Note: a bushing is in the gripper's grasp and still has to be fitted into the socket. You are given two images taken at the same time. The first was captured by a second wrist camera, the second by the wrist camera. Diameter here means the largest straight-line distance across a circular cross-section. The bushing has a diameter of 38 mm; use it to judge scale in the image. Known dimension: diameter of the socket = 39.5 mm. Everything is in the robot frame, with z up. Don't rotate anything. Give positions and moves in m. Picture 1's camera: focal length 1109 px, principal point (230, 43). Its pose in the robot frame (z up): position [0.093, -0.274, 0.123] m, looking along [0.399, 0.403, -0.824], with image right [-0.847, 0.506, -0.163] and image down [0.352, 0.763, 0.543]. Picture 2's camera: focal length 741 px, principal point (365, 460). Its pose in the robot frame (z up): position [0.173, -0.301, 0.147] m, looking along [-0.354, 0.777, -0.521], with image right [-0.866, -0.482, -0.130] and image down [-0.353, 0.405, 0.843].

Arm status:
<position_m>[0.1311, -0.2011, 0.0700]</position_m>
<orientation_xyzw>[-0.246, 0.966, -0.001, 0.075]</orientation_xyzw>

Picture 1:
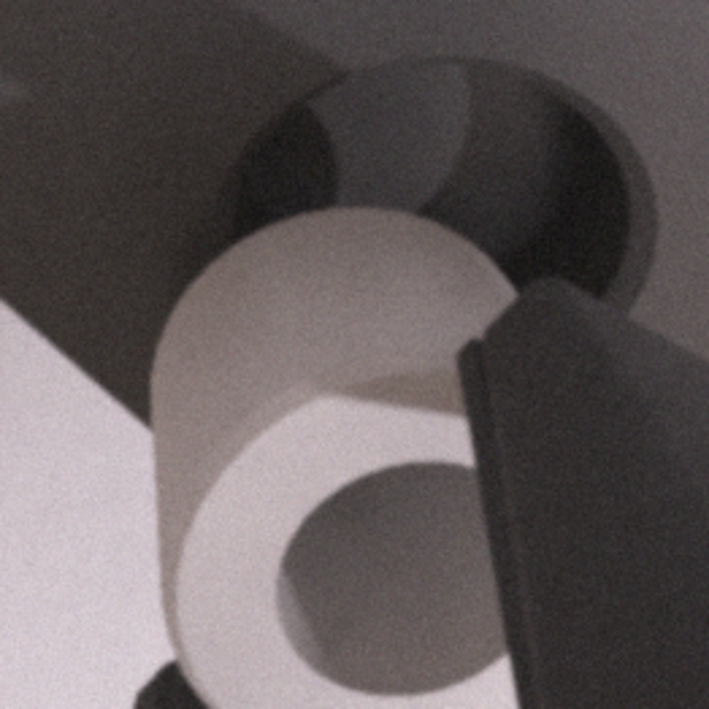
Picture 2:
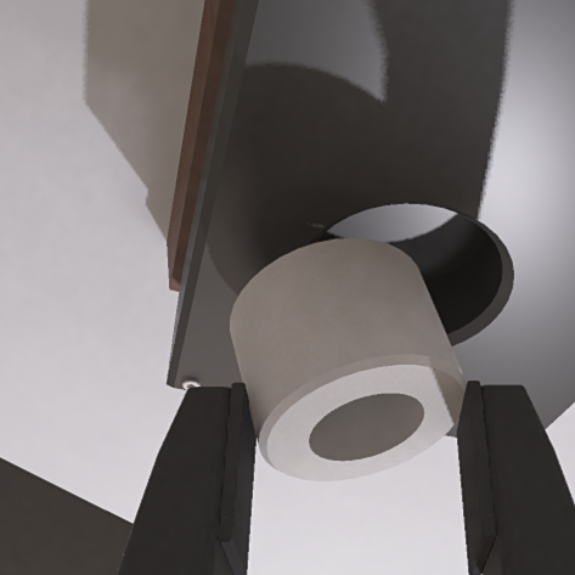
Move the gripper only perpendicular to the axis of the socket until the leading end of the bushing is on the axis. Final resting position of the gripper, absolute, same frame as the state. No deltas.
[0.1182, -0.2072, 0.0679]
